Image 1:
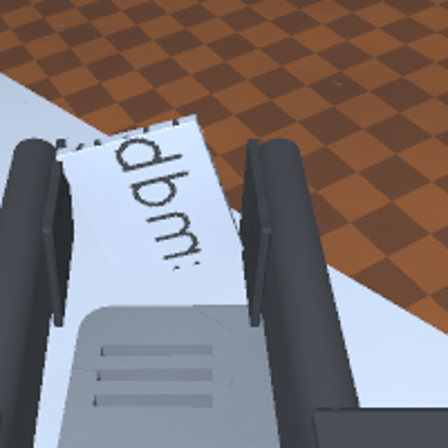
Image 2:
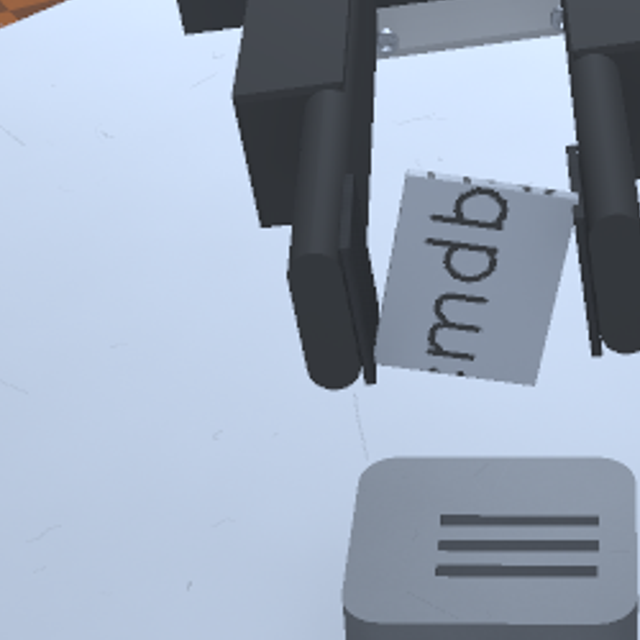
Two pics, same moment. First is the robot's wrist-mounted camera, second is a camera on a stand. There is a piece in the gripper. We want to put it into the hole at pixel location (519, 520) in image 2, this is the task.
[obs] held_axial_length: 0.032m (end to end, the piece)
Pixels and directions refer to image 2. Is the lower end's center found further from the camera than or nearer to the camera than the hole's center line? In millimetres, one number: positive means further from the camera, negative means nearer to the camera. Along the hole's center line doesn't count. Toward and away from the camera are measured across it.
-6.2
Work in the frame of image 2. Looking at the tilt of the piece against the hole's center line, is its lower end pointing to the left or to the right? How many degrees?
12° left
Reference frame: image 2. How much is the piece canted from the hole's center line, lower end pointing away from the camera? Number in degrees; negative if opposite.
0
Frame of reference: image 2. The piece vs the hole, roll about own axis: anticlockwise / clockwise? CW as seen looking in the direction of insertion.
anticlockwise
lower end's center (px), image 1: [181, 264]
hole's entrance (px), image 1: [152, 400]
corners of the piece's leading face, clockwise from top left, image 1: [121, 273], [244, 245], [245, 254], [120, 281]
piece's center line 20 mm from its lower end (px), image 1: [148, 187]
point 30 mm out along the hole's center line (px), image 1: [135, 305]
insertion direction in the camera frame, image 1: [0.10, 0.81, 0.57]
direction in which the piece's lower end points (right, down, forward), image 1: [0.31, 0.78, 0.55]
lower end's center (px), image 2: [453, 371]
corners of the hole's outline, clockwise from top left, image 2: [440, 515], [598, 515], [598, 526], [439, 526]
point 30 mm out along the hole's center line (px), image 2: [513, 362]
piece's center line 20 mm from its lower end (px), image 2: [477, 256]
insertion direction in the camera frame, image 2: [0.05, 0.84, 0.55]
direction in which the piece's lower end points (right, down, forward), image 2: [-0.16, 0.83, 0.54]
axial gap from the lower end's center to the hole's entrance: 33.2 mm
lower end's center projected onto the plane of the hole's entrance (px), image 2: [463, 548]
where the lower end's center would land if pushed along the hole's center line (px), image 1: [194, 371]
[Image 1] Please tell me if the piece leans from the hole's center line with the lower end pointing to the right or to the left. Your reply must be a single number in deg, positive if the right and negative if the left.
12
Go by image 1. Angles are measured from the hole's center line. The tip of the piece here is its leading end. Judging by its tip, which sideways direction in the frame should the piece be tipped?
Left
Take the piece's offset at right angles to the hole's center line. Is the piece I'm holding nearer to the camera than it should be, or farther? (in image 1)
It's farther than it should be.
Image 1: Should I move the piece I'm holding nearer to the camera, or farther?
I should move it nearer.
